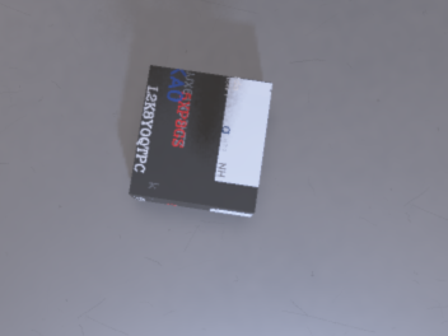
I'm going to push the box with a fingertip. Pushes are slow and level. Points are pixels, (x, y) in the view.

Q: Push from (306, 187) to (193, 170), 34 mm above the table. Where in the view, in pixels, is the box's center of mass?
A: (201, 142)

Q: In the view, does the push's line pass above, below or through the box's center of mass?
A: Below it

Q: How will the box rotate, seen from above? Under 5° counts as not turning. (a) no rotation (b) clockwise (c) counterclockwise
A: b
